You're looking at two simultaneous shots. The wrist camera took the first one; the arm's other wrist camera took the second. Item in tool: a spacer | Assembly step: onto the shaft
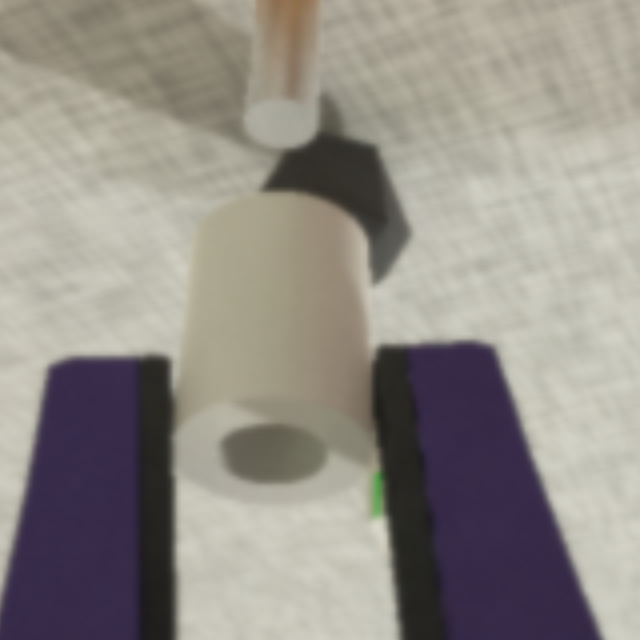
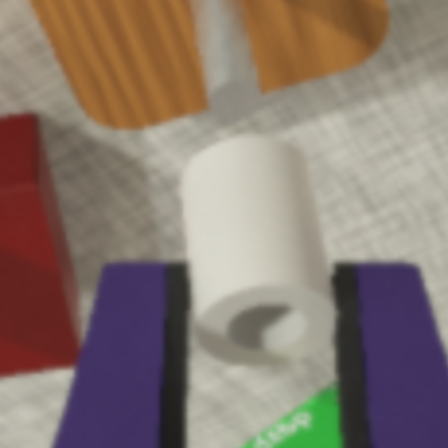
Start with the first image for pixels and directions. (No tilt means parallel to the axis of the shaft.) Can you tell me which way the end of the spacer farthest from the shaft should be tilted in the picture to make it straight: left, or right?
Left
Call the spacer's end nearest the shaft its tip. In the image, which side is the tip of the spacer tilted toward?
Left
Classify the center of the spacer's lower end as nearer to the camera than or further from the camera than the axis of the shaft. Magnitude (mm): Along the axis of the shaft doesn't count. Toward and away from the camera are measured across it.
Further, 0.4 mm
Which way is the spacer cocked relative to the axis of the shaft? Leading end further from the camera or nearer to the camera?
Further
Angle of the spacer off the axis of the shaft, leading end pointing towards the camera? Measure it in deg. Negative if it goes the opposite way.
-5
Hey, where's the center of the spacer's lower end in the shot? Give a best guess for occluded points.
[279, 251]
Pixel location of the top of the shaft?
[281, 124]
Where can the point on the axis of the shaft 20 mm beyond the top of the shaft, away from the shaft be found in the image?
[265, 323]
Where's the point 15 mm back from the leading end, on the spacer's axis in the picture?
[273, 410]
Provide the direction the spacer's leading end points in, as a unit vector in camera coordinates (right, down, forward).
[0.07, -0.65, 0.76]
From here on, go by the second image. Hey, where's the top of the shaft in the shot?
[235, 101]
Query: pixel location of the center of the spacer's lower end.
[246, 178]
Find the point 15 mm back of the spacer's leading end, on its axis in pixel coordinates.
[262, 295]
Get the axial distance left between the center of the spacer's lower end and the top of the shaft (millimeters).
12.9 mm
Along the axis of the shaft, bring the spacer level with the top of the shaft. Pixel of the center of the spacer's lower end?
[230, 98]
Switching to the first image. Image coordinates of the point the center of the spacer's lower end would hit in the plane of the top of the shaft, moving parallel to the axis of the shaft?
[287, 128]
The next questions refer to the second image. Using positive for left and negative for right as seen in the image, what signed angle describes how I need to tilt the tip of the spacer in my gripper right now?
3°
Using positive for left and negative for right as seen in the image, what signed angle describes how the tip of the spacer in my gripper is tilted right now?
-3°
